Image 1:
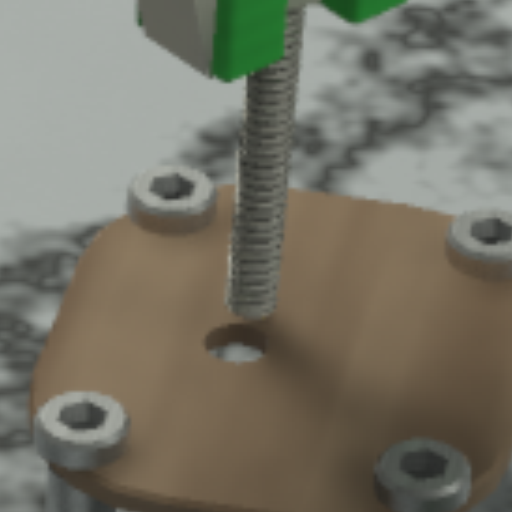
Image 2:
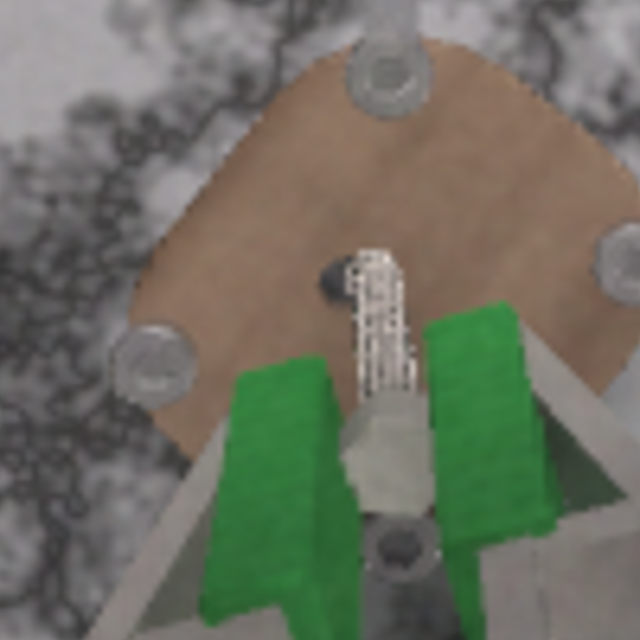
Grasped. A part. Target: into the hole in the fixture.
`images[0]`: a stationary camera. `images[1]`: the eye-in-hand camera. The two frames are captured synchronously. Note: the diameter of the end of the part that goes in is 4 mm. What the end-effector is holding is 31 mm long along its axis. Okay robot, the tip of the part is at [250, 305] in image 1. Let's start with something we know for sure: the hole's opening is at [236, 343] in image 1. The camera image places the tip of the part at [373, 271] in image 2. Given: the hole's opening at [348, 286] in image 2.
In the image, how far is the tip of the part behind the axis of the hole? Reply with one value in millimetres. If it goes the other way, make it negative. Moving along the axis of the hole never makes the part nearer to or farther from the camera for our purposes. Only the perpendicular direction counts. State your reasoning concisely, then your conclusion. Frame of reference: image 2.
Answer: Image 2: tip at [373, 271], hole at [348, 286]
Image 1: tip at [250, 305], hole at [236, 343]
Let g be the gap along the axis, d the offset away from image 2's camera, and s the offset to the right in image 2
s ≈ 1.9 mm
In image 2 it looks -1.3 mm out along the axis: 0.4 g + 0.92 d - 0.02 s = -1.3
In image 1 it looks 2.8 mm out along the axis: 0.81 g - 0.53 d + 0.23 s = 2.8
Solving: g = 1.6 mm, d = -2.1 mm
Answer: -2.1
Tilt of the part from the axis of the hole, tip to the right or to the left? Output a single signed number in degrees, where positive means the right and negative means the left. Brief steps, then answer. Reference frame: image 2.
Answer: Tip at [373, 271]
30 mm back along its center line: [398, 461]
If it were straight, that would be at [364, 469]
The difference has a component of 33.6 px to the right
At about 16.58 px/mm, that's 33.6 / 16.58 = 2.0 mm
Its back end leans asin(2.0 / 30) = 4° that way, so its tip points to the left
Answer: -4
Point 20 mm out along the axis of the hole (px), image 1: [243, 115]
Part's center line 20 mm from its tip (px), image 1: [272, 71]
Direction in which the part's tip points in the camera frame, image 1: [-0.11, 0.85, 0.52]
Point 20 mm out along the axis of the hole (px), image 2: [337, 407]
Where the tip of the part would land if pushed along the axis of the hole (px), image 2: [374, 263]
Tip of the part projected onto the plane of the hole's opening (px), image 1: [249, 322]
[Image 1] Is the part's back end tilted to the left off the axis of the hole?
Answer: No
